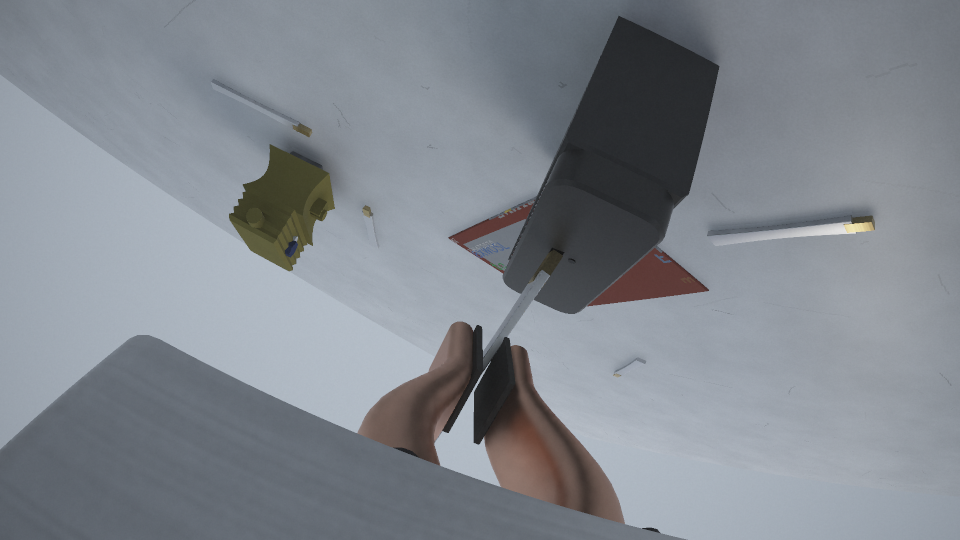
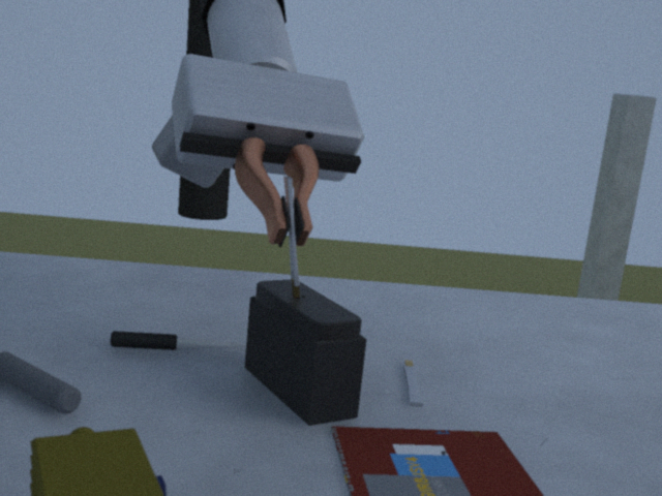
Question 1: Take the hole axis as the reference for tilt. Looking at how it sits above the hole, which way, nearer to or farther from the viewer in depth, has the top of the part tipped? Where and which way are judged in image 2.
Toward the viewer
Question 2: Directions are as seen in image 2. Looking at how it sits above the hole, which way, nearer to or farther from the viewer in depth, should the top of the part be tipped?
Away from the viewer
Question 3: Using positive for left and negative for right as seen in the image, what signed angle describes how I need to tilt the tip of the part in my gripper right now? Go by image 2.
9°
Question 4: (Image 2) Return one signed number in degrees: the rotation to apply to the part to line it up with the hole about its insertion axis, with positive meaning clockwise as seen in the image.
-9
